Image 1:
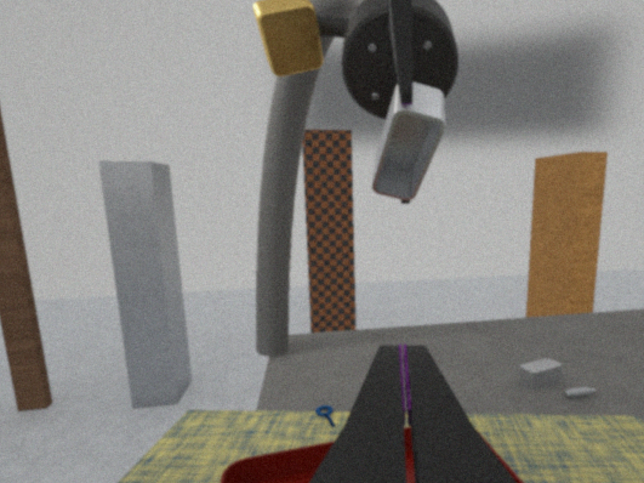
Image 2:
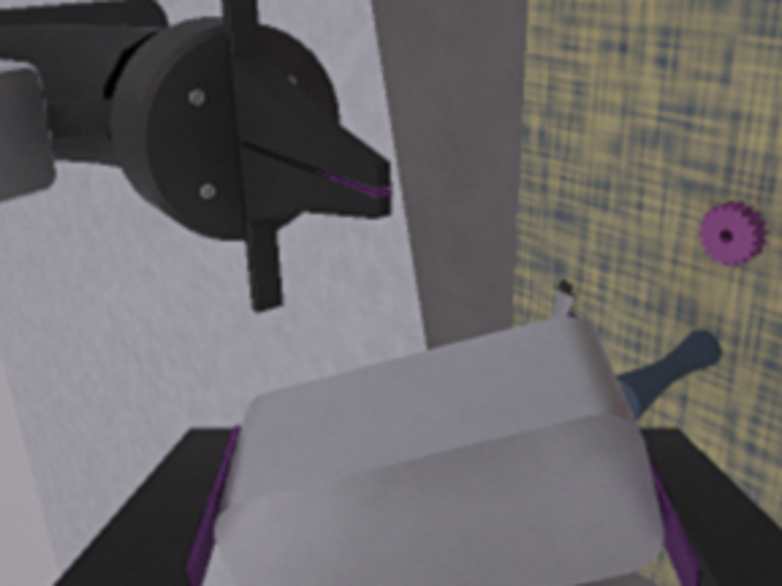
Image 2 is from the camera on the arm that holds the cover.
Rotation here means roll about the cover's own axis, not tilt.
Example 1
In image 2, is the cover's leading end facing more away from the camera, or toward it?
away

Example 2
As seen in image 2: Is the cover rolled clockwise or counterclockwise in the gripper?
counterclockwise
